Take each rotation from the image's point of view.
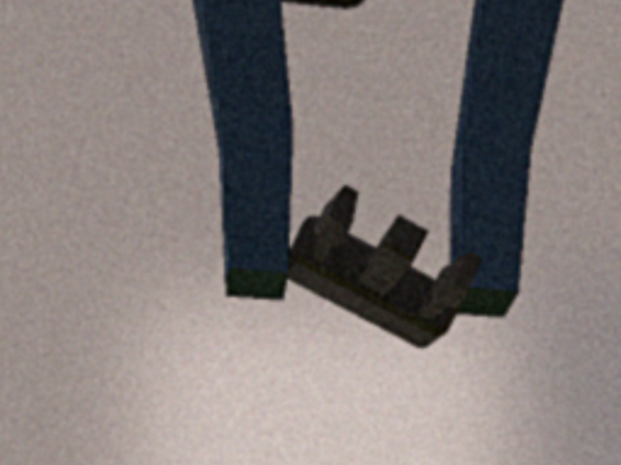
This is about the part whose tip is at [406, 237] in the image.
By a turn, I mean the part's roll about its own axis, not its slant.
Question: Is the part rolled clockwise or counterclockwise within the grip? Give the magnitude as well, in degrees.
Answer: clockwise, 23°

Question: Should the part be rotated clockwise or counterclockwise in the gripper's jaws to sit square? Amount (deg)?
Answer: counterclockwise, 23°
